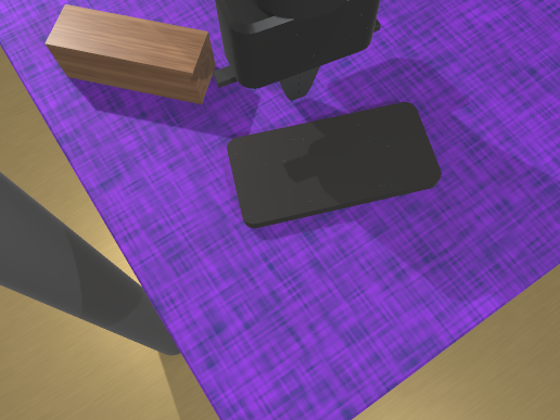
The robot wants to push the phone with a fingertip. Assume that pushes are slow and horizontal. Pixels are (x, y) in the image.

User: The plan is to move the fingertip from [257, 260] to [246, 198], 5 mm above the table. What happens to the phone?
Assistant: It slides, and turns clockwise by about 15° (seen from above).
